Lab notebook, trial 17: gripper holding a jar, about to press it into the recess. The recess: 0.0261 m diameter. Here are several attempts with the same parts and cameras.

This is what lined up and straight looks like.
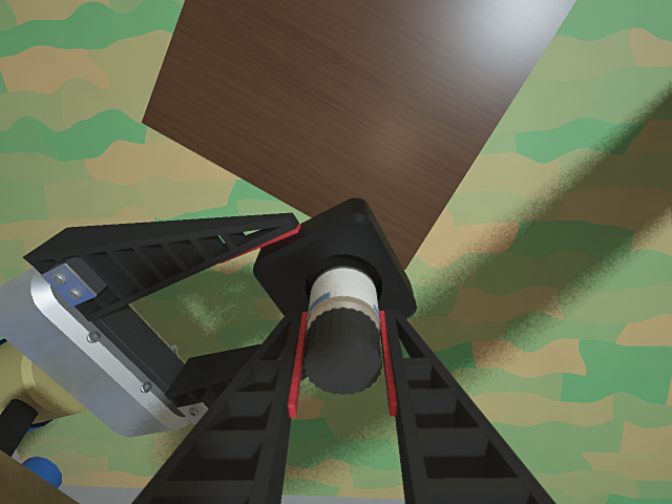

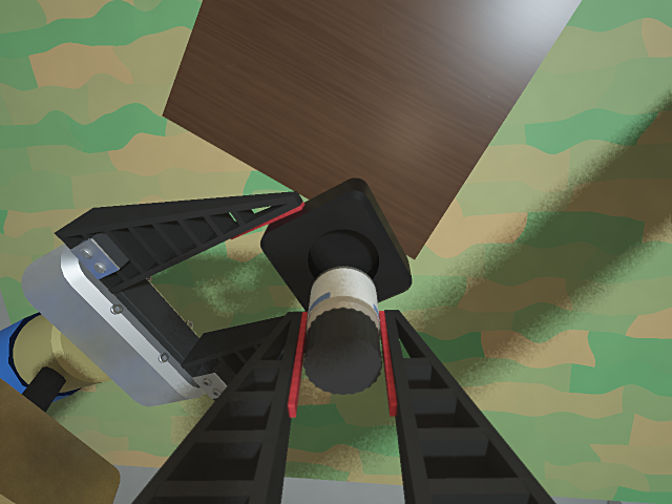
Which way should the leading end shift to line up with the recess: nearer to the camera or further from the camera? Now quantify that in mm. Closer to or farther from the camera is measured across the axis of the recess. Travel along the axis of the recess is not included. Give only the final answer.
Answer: nearer, 2.4 mm
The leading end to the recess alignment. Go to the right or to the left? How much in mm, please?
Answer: left, 1.0 mm
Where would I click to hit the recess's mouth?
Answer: x=343, y=261
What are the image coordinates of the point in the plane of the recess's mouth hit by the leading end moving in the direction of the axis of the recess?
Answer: x=345, y=267
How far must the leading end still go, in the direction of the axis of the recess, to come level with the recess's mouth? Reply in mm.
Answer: 15.4 mm
